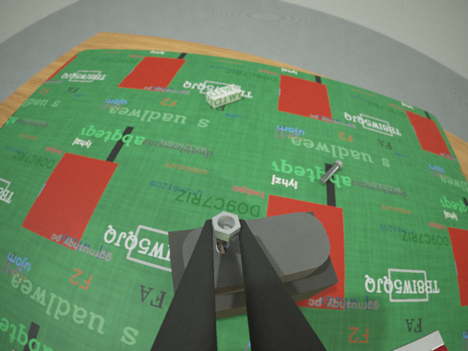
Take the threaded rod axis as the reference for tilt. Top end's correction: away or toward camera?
toward
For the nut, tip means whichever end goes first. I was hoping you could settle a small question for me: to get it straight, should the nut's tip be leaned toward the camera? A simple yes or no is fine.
No
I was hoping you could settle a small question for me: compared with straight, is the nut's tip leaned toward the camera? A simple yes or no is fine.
Yes
